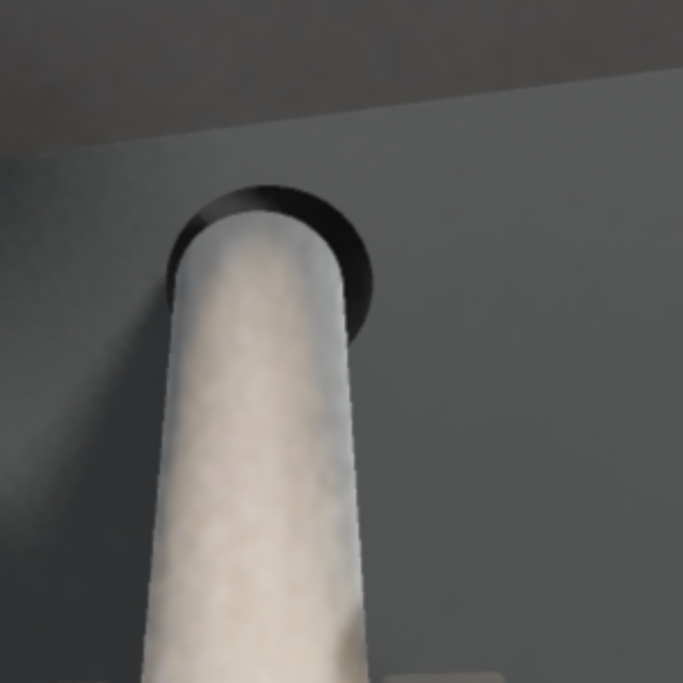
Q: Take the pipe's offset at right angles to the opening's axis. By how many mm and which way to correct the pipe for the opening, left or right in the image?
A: 1.0 mm right
